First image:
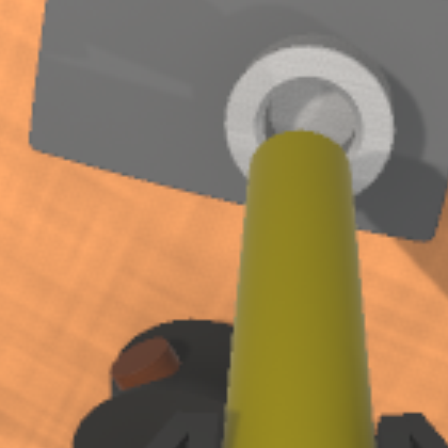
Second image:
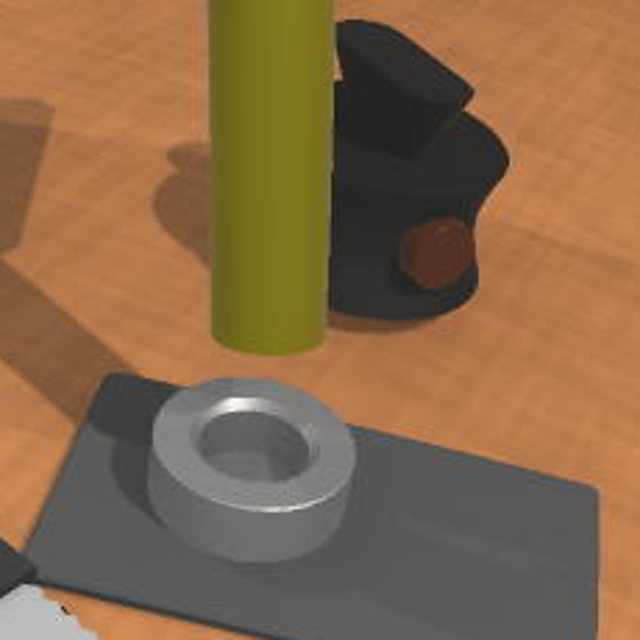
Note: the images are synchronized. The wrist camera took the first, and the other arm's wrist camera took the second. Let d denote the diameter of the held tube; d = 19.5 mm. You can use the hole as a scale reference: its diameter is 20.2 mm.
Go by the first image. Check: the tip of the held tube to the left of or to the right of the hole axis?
Right
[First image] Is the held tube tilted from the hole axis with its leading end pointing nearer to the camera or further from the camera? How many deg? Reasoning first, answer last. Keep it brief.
If it were straight, the held tube would be seen about 22° from end-on
It's seen about 34° from end-on
Its back end leans 34 - 22 = 12° further from the camera, so its leading end points nearer to the camera
Answer: Nearer, 12°
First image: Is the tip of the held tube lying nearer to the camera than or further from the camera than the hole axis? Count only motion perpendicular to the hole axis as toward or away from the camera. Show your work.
The first image: leading end at (299, 173), hole at (308, 129)
The second image: leading end at (268, 333), hole at (255, 438)
Let g be the gap along the axis, d the offset away from the first image's camera, and s the offset to the right in the first image
s ≈ 0.9 mm
In the first image it looks 8.6 mm out along the axis: 0.32 g + 0.95 d - 0.01 s = 8.6
In the second image it looks 18.1 mm out along the axis: 0.77 g + 0.63 d + 0.11 s = 18.1
Solving: g = 22.0 mm, d = 1.6 mm
Answer: Further
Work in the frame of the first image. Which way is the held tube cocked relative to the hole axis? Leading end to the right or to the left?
Left
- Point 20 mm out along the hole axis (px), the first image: (298, 160)
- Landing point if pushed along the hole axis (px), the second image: (252, 431)
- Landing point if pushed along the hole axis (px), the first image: (310, 137)
